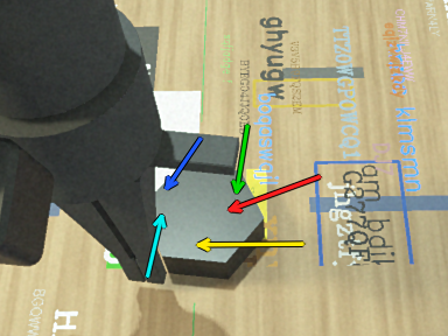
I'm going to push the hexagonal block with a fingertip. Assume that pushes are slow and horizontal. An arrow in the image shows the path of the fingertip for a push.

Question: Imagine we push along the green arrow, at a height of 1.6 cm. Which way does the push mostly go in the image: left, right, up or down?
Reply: down

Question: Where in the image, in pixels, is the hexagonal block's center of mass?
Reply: [204, 221]

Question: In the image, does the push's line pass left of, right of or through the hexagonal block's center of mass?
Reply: Right of it

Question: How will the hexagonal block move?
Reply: It slides, and turns clockwise by about 5° (seen from above).
